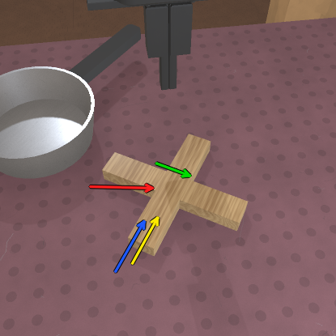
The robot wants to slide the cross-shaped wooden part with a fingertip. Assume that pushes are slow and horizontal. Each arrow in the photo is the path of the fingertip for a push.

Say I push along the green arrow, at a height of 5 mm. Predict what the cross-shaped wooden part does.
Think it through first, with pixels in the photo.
The push goes from (156, 163) to (189, 175).
In the photo, it goes mostly right.
The center of mass is at (172, 189).
The push's line passes above the center of mass.
Pushing right, above the center of mass, turns it clockwise.
Answer: It slides, and turns clockwise by about 20° (seen from above).
